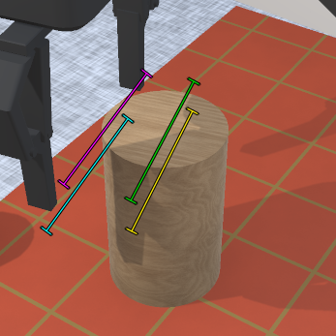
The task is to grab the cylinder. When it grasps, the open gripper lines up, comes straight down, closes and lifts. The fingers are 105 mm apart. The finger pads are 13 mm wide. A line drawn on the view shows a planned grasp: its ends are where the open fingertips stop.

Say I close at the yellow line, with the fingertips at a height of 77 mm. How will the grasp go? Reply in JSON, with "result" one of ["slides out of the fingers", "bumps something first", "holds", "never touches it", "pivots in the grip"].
{"result": "holds"}
